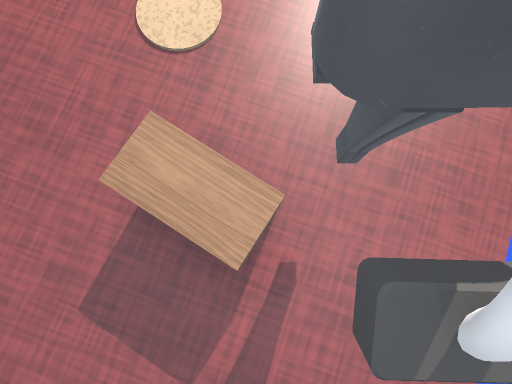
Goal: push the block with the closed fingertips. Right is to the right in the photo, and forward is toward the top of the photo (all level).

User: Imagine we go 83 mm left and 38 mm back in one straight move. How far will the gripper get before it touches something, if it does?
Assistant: About 48 mm
